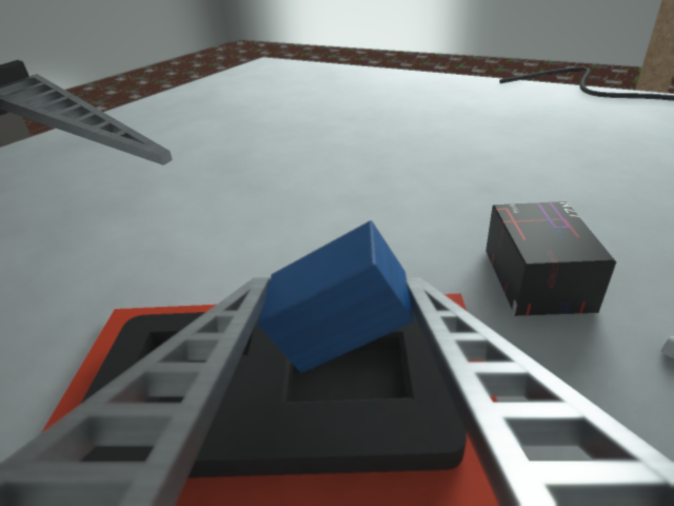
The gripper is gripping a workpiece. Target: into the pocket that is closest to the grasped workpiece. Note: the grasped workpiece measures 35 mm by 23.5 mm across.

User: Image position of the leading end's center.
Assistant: (355, 321)

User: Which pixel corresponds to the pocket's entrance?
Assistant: (346, 364)

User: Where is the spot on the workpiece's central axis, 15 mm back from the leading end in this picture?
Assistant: (327, 284)

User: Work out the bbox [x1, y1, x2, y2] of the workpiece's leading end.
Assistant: [303, 273, 413, 372]

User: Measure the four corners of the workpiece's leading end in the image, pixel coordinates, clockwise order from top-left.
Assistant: (309, 320), (404, 273), (413, 322), (303, 372)

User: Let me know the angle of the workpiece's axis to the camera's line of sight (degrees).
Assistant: 57°

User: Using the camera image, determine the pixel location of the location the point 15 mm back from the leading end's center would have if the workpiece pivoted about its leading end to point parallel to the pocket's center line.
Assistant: (353, 279)

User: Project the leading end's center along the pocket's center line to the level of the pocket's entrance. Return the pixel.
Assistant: (358, 371)

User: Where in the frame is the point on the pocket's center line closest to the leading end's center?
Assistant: (342, 314)

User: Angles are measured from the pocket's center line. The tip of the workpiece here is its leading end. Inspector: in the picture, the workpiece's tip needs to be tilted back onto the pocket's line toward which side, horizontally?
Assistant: Left

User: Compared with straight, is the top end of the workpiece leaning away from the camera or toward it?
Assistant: Away

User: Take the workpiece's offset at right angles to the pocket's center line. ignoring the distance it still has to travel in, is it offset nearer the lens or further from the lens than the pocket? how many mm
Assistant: nearer the lens, 3.1 mm

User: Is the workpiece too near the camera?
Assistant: Yes

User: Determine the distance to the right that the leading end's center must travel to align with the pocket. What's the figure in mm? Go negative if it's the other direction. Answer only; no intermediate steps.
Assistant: -3.7

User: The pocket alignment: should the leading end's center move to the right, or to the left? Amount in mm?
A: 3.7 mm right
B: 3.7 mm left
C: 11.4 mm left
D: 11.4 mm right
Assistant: B
